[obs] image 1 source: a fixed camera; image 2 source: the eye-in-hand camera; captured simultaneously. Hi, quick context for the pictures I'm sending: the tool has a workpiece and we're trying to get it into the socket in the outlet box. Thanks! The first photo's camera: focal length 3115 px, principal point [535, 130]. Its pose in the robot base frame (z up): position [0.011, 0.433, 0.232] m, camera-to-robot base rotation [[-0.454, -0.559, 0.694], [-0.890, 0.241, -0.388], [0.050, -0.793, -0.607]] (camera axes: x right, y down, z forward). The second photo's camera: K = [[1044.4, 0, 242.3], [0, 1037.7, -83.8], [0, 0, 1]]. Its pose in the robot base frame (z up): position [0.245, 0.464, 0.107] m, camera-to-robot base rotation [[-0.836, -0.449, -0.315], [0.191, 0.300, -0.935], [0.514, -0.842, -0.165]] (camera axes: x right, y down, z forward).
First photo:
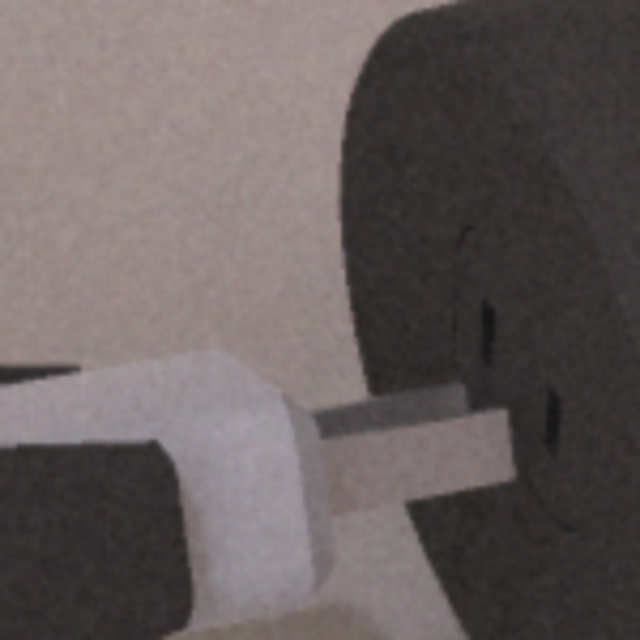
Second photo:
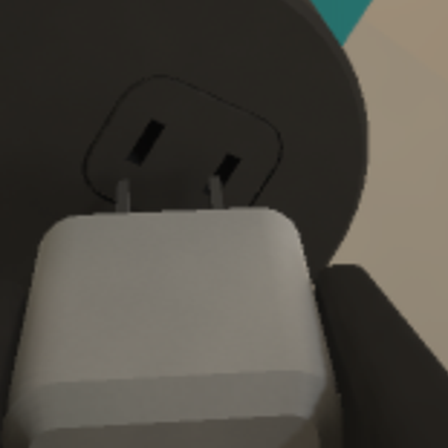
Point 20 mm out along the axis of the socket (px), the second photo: [206, 241]

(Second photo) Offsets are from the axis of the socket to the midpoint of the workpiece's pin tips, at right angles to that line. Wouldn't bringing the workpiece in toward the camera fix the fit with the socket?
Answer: Yes

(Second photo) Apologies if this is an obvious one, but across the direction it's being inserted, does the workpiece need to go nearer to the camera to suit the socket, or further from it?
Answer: nearer

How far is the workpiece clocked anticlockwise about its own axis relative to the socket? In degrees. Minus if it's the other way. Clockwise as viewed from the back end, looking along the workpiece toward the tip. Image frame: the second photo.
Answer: 31
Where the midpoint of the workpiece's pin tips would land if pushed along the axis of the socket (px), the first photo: [517, 420]
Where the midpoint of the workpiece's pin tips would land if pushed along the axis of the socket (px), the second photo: [167, 187]
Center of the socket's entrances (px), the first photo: [519, 378]
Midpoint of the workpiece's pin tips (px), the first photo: [490, 428]
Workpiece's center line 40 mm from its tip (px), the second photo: [173, 384]
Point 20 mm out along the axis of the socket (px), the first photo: [310, 441]

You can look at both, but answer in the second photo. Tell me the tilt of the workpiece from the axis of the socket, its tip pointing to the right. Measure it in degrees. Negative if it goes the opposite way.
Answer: 5
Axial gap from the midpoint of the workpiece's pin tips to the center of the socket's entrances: 2.7 mm
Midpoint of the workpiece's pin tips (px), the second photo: [169, 197]
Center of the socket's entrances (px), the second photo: [184, 159]

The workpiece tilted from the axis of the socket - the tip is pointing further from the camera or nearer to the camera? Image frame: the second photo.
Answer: Further

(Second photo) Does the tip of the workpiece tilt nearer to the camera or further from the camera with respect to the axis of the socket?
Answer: Further
